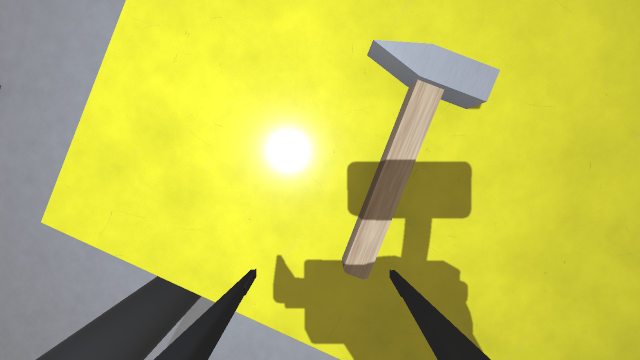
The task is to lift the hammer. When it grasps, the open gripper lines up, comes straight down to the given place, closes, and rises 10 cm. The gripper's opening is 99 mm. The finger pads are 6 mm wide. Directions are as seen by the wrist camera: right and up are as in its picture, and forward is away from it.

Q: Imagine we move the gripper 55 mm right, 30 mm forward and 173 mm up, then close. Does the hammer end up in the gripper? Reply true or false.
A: false
